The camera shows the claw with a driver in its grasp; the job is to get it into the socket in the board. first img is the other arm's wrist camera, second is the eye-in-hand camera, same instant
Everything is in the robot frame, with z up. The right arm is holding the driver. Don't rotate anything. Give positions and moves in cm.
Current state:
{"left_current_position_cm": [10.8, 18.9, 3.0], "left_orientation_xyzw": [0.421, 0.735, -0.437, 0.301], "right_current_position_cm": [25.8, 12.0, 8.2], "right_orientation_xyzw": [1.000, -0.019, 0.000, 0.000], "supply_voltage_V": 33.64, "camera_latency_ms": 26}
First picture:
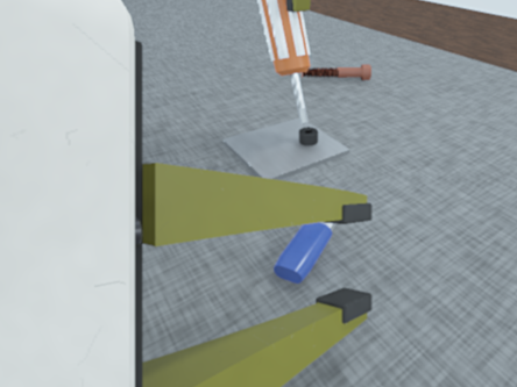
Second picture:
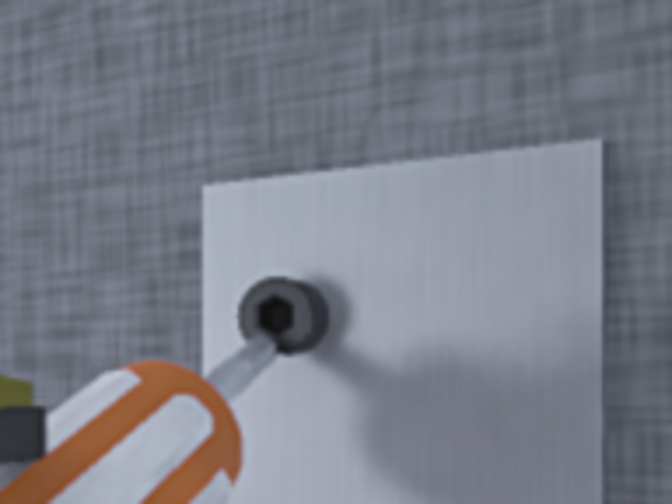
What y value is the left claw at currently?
18.9 cm

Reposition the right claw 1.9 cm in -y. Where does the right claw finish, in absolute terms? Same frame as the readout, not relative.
[25.8, 10.1, 8.2]
